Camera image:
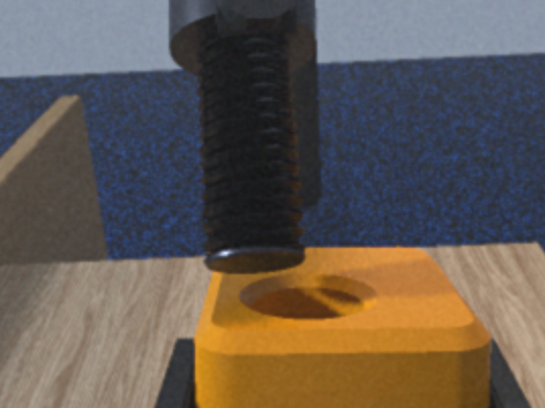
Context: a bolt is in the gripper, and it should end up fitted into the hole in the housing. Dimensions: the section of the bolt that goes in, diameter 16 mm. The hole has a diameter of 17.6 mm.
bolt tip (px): (255, 264)
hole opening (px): (308, 294)
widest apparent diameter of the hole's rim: 114 px
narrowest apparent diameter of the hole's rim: 38 px
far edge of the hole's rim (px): (306, 276)
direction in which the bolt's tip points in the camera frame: [0.07, 0.94, -0.34]
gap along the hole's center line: 5.2 mm
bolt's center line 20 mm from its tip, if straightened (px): (253, 133)
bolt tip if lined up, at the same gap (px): (308, 261)
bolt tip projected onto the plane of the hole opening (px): (255, 297)
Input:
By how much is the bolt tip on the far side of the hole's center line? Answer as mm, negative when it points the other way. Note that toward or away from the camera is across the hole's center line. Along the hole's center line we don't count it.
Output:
-1.3
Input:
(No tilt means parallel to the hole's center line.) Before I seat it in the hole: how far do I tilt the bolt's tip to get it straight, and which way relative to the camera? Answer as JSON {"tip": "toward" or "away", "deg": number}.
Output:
{"tip": "away", "deg": 28.1}
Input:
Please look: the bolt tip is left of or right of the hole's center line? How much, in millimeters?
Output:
8.0 mm left
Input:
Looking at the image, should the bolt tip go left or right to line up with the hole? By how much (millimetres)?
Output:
8.0 mm right
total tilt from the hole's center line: 28.3 degrees
